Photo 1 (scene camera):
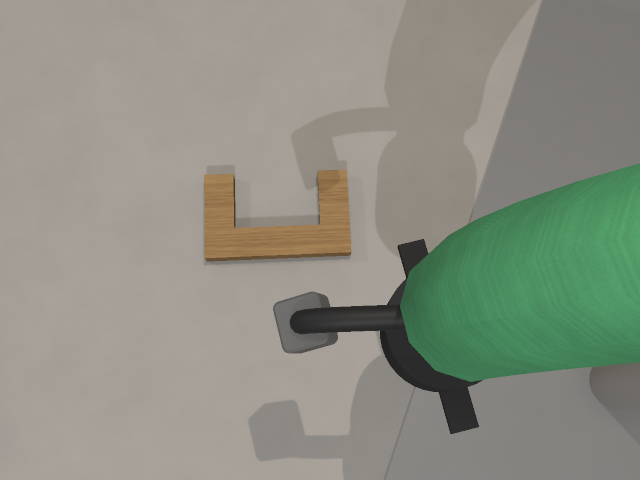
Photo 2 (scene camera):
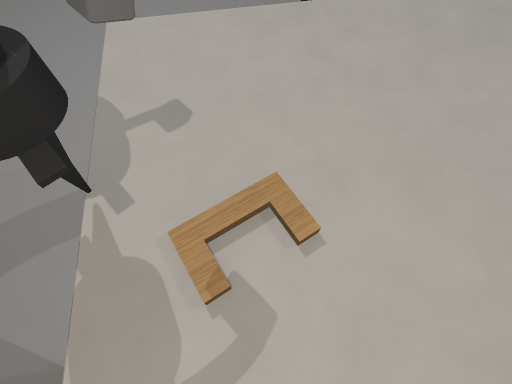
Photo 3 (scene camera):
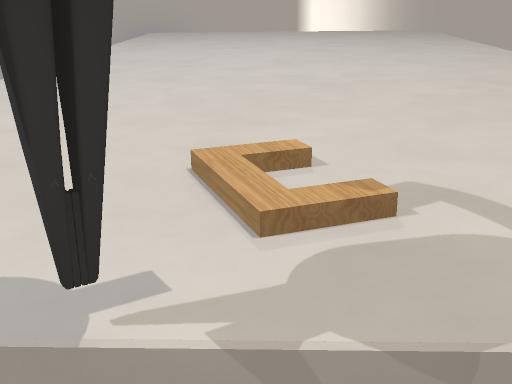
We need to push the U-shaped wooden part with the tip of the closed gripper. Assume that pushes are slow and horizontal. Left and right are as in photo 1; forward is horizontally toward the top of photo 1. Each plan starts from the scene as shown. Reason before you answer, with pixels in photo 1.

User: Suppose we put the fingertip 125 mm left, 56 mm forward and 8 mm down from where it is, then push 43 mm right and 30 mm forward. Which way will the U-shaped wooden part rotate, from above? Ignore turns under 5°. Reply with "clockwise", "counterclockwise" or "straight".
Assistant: Center of mass: [277, 224]
Path: [259, 280] to [313, 245]
Looking along the push, its line passes 32 mm right of the center of mass.
Pushing on the right turns it counterclockwise.
Answer: counterclockwise

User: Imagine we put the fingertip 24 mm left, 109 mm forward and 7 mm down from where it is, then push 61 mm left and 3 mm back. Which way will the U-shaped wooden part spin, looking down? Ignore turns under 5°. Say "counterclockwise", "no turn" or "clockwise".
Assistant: Center of mass: [277, 224]
Path: [381, 218] to [309, 221]
Looking along the push, its line passes 1 mm right of the center of mass.
That leaves almost no lever to turn it.
Answer: no turn
